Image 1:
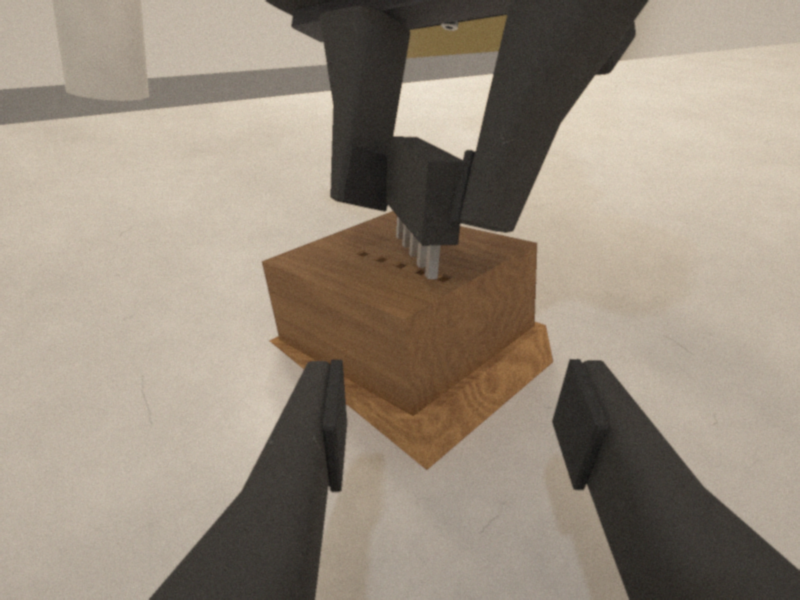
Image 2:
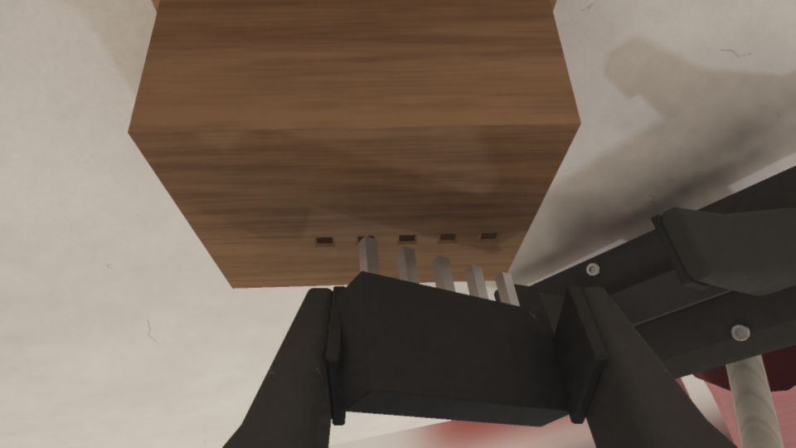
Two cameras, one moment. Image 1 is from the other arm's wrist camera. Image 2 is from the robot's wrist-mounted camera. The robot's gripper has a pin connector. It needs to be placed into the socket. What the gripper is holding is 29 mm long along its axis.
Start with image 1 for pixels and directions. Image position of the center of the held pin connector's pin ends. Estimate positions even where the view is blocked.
(414, 255)

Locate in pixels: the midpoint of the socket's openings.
(400, 264)

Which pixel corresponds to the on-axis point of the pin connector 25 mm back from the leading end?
(421, 162)

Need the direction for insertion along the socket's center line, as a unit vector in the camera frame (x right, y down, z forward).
[0.09, 0.89, 0.45]

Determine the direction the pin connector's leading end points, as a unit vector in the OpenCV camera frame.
[-0.06, 0.91, 0.41]

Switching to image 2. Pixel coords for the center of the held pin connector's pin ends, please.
(440, 259)

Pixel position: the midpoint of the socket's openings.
(407, 239)

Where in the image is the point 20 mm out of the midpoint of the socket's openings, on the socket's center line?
(412, 341)

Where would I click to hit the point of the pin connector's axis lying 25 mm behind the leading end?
(464, 387)

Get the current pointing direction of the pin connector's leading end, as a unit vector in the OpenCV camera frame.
[-0.11, -0.80, 0.59]

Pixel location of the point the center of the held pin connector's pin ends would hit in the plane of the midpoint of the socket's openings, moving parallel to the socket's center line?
(438, 239)

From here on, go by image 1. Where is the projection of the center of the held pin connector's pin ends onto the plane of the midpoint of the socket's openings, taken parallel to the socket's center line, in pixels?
(415, 269)

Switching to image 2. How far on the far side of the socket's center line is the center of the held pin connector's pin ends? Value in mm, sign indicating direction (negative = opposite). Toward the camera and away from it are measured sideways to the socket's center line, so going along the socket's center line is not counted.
1

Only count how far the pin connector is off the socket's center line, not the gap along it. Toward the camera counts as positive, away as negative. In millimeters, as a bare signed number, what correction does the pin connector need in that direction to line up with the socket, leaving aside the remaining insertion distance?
1

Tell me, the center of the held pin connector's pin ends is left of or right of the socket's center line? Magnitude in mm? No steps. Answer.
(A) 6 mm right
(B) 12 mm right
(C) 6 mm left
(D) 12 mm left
A

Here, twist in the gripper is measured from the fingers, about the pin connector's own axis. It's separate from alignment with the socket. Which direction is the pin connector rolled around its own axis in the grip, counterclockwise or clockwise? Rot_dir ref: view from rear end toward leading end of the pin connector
Clockwise

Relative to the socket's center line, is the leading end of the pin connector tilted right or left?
Left

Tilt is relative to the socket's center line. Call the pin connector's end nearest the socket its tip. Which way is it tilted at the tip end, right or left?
left

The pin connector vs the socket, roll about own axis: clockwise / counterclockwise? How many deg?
Clockwise, 32°

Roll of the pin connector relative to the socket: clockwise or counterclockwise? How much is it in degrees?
Clockwise, 32°

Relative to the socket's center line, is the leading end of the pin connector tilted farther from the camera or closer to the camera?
Farther

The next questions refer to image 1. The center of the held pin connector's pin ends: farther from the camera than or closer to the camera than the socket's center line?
Closer

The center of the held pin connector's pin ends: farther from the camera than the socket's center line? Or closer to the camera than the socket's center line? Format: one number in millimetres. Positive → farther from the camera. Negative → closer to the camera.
-5
